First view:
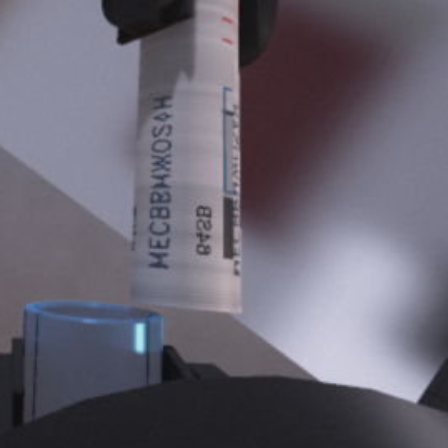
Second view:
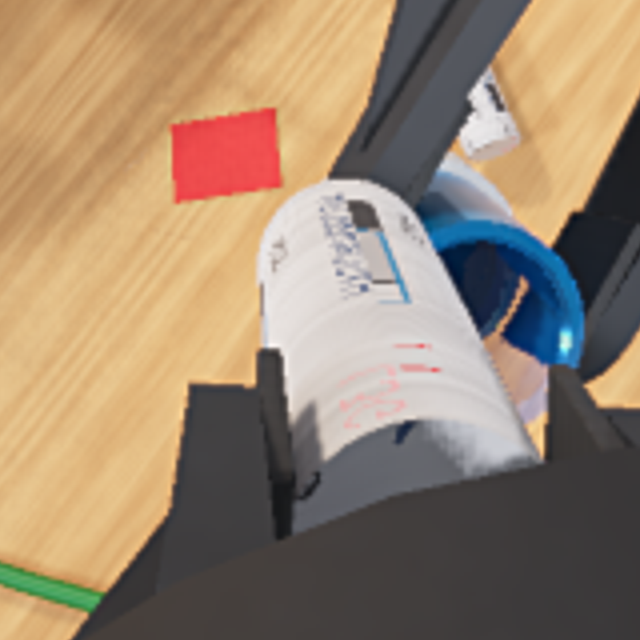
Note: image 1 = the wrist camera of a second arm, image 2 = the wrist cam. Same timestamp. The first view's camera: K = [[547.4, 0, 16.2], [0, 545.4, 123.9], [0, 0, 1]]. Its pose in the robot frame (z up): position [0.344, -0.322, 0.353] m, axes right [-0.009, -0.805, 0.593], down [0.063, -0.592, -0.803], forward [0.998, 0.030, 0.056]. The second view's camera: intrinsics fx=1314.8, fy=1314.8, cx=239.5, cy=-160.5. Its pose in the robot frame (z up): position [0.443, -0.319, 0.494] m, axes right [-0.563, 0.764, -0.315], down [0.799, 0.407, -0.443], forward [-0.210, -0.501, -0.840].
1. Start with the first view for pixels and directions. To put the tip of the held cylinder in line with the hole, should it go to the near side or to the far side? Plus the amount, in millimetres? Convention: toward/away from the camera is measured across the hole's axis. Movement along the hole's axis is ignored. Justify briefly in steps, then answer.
The first view: tip at (183, 306), hole at (92, 309)
The second view: tip at (344, 266), hole at (480, 330)
Let g be the gap along the axis, d the offset away from the first view's camera, and s the offset to the right in the first view
s ≈ 15.7 mm
In the first view it looks 1.7 mm out along the axis: 0.99 g + 0.13 d - 0.01 s = 1.7
In the second view it looks -7.2 mm across the axis (right is positive): -1.0 d - 0.04 s = -7.2
Solving: g = 1.0 mm, d = 6.6 mm
=> 6.6 mm to the near side
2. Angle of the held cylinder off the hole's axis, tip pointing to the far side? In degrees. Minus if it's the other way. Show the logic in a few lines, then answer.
Tip at (183, 306)
50 mm back along its center line: (187, 47)
If it were straight, that would be at (181, 41)
The difference has a component of 6.5 px to the far side
At about 1.74 px/mm, that's 6.5 / 1.74 = 3.7 mm
Its back end leans asin(3.7 / 50) = 4° that way, so its tip points to the near side
=> -4
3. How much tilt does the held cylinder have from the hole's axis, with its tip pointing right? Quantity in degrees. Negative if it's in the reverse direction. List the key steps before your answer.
Tip at (183, 306)
50 mm back along its center line: (187, 47)
If it were straight, that would be at (181, 41)
The difference has a component of 7.3 px right
At about 5.24 px/mm, that's 7.3 / 5.24 = 1.4 mm
Its back end leans asin(1.4 / 50) = 2° that way, so its tip points left
=> -2
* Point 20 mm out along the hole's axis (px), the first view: (94, 194)
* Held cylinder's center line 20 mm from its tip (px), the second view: (363, 333)
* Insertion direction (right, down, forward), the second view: [-0.08, 0.04, 1.00]
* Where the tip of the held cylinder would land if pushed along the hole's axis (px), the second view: (343, 263)
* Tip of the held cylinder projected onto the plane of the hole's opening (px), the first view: (183, 312)
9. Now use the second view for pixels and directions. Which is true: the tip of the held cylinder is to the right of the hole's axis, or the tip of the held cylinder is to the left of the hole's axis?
Left
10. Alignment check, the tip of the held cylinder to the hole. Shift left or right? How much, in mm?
15.2 mm right
